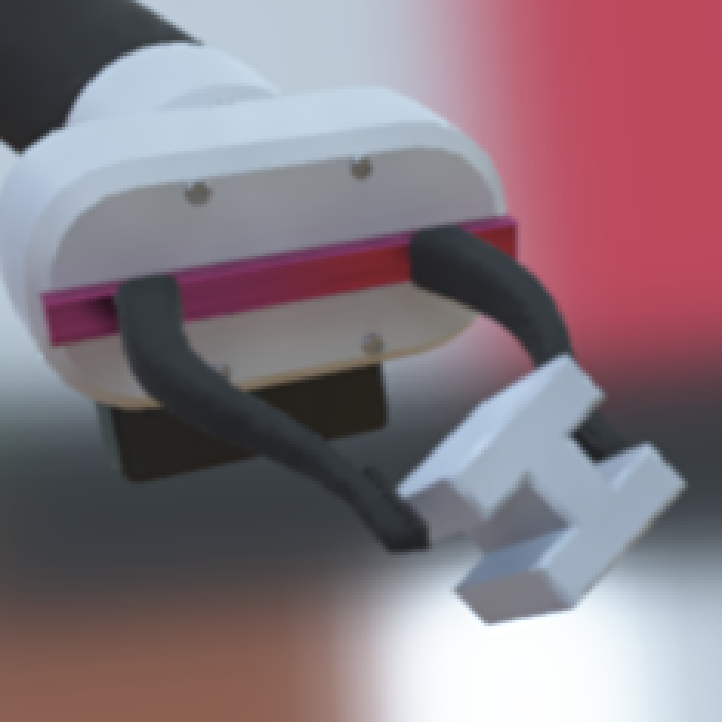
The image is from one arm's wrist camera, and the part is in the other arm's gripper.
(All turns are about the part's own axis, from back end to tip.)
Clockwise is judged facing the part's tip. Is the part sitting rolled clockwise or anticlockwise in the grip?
Anticlockwise

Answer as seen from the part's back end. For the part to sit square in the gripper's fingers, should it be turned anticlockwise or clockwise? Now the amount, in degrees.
30° anticlockwise
